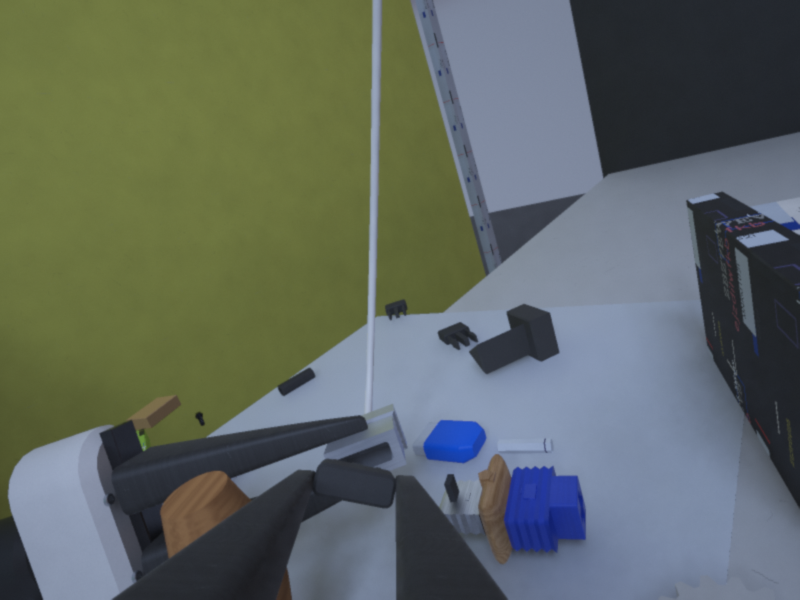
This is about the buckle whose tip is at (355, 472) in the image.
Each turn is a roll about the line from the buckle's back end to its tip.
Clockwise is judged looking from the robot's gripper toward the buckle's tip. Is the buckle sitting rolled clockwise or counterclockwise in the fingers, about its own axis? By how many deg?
Clockwise, 8°
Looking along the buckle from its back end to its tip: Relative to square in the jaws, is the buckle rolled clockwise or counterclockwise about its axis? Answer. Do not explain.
Clockwise
